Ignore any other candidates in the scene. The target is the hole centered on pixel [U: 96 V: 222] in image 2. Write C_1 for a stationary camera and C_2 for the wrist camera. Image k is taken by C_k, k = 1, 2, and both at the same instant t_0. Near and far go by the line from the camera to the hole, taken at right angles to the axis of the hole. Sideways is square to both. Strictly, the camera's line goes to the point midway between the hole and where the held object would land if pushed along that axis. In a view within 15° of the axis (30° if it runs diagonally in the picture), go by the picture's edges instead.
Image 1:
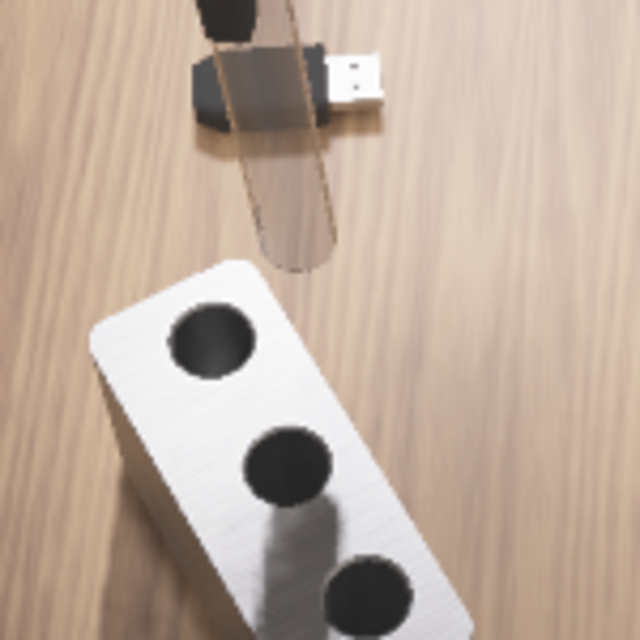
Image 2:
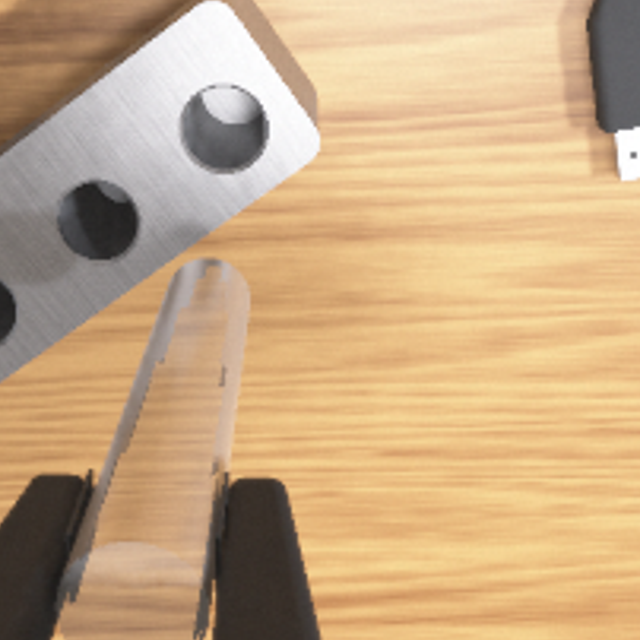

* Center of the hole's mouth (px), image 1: x=287, y=465
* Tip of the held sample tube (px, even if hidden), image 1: x=298, y=241
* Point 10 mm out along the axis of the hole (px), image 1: x=283, y=442
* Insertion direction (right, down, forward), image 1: [-0.03, 0.50, 0.87]
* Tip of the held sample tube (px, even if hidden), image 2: x=208, y=297
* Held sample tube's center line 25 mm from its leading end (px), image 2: x=197, y=341
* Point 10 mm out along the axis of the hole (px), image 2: x=89, y=236
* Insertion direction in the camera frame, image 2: [0.02, -0.37, 0.93]
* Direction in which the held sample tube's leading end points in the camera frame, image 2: [0.02, -0.33, 0.94]
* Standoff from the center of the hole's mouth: 43.1 mm
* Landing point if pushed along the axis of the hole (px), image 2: x=222, y=231
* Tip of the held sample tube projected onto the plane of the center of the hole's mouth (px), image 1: x=314, y=351
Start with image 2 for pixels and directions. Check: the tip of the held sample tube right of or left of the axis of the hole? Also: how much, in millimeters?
23.7 mm right
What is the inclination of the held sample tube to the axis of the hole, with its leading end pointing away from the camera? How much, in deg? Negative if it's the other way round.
2
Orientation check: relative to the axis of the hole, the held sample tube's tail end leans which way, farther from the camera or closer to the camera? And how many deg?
2° closer
